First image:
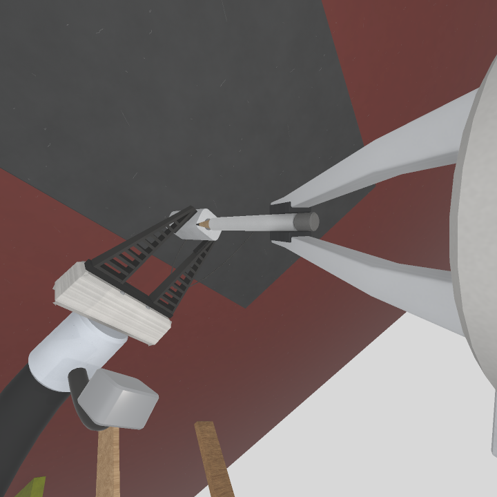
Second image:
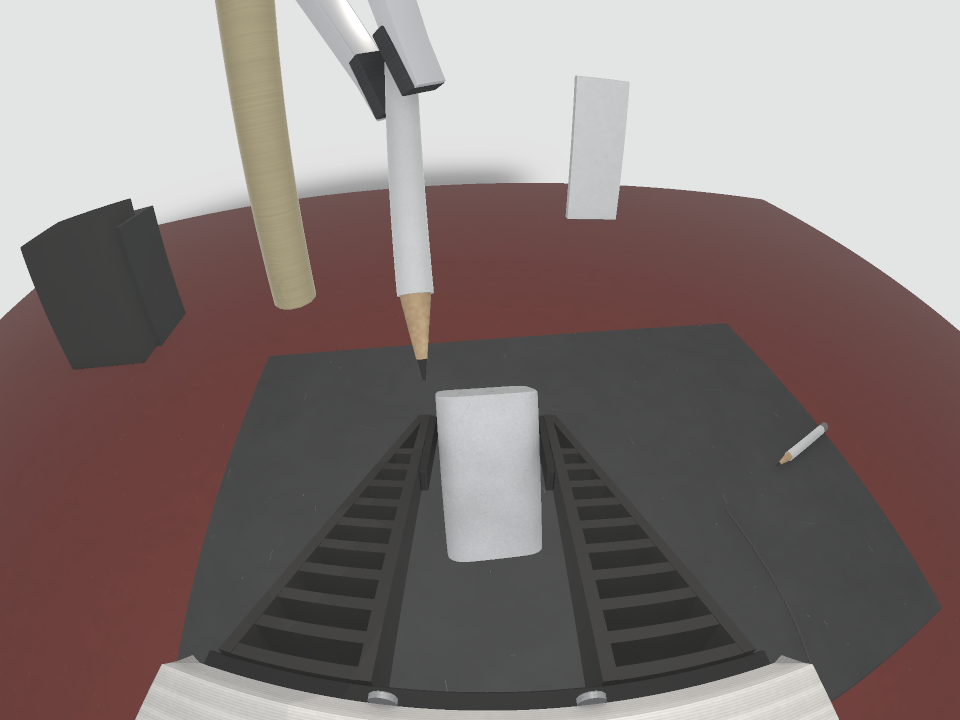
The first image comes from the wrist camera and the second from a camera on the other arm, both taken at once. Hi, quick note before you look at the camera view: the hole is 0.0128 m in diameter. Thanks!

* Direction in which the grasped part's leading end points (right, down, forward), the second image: [0.10, 0.99, 0.05]
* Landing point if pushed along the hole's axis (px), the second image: (425, 399)
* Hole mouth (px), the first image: (208, 224)
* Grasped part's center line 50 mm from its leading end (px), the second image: (409, 227)
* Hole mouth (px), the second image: (476, 392)
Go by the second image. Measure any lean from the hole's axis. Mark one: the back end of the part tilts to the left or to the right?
left
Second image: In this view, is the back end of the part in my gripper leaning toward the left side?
Yes
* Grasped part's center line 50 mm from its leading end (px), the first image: (230, 223)
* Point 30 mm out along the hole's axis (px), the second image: (471, 306)
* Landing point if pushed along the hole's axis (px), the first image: (192, 224)
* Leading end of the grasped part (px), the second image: (424, 380)
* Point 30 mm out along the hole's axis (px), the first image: (228, 223)
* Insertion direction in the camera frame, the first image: [-0.77, -0.04, 0.64]
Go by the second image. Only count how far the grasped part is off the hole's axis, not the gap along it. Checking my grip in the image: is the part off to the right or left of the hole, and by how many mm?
Left, 17 mm
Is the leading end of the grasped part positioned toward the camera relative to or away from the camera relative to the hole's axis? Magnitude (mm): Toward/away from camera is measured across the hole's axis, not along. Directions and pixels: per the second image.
Toward, 13 mm
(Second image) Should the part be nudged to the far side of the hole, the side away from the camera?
Yes
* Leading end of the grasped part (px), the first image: (196, 224)
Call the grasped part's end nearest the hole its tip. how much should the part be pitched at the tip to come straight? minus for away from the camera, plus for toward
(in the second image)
+2.0°
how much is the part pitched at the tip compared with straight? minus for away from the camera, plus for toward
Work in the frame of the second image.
-2.0°
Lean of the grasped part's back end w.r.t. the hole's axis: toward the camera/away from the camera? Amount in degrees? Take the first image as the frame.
Toward, 3.5°
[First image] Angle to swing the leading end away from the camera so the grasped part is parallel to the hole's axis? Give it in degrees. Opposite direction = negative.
-3.5
